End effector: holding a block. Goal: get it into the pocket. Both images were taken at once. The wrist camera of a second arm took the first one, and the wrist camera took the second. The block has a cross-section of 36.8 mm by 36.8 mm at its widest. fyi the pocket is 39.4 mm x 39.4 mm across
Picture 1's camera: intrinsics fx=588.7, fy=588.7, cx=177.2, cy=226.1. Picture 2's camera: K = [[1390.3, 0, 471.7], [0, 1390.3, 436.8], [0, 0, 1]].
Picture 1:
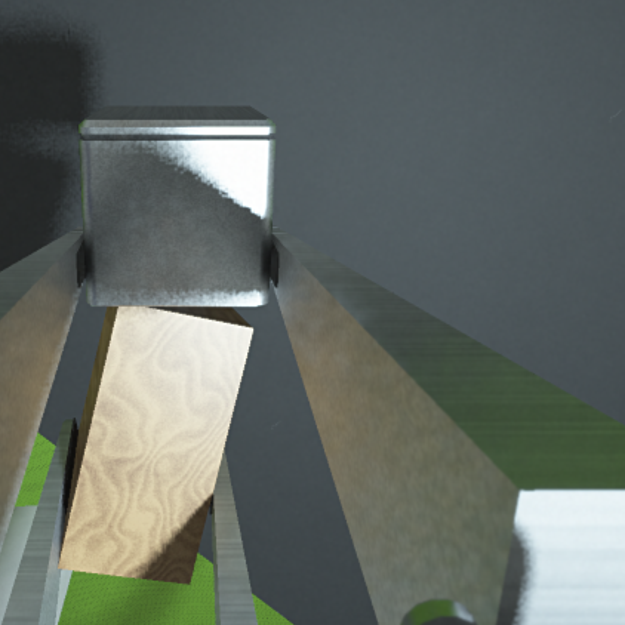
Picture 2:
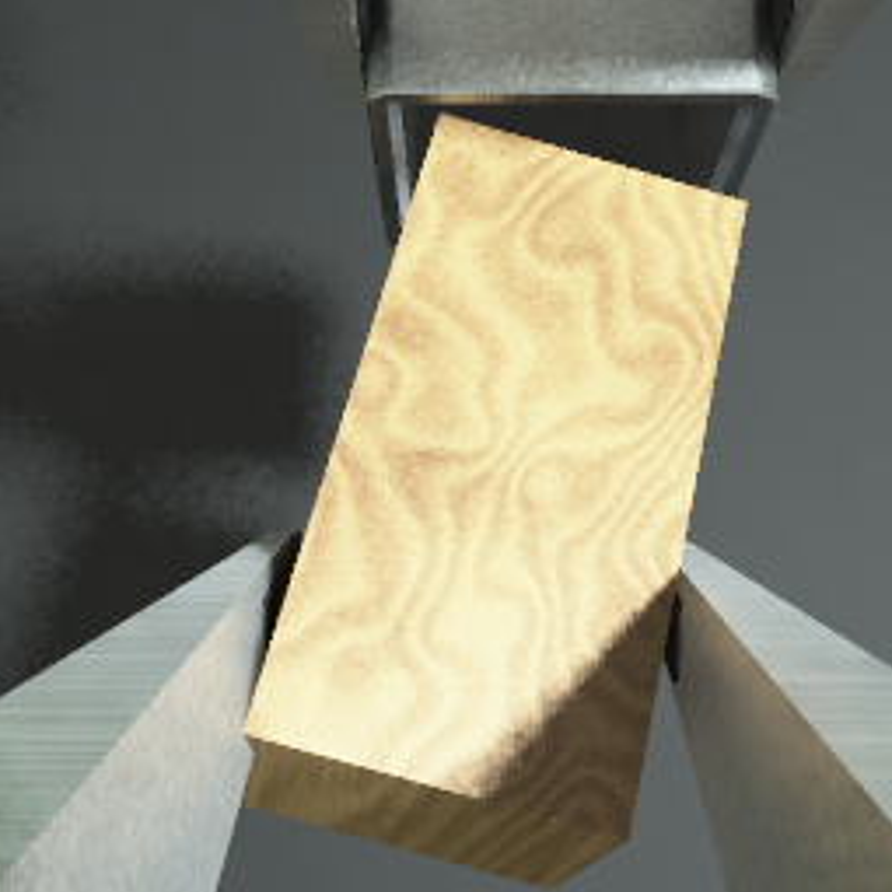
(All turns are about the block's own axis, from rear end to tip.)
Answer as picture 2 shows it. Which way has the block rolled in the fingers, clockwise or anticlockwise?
Clockwise
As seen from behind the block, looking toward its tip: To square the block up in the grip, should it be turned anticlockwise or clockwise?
Anticlockwise
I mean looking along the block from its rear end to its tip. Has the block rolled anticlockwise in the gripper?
No
